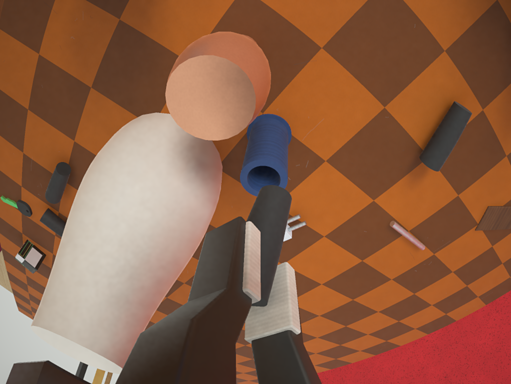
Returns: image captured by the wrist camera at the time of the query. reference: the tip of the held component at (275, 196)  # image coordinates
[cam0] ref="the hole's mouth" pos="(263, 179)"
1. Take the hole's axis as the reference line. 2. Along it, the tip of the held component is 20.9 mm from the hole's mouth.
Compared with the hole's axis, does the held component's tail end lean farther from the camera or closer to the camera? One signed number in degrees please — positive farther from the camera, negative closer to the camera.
12

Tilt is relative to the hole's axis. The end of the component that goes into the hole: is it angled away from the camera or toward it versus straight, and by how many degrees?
Toward the camera, 12°

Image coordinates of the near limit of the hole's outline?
(264, 165)

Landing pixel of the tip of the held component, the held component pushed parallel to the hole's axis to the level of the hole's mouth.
(277, 165)

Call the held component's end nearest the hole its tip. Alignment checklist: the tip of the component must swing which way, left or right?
left

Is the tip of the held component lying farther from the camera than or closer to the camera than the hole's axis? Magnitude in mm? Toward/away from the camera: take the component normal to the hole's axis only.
Closer, 8.5 mm

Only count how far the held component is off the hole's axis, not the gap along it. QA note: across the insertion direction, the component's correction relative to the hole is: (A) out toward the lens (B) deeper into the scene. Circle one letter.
B

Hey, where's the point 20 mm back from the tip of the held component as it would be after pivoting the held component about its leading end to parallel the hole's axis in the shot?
(272, 235)

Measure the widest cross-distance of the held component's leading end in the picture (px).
34 px

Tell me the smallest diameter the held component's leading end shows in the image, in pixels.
20 px

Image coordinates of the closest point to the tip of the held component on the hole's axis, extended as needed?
(259, 210)

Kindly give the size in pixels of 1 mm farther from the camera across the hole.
1.7

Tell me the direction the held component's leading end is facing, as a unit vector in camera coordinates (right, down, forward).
[0.28, -0.75, 0.60]

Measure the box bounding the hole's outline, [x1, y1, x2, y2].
[247, 165, 280, 192]

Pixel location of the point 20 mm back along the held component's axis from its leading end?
(261, 240)
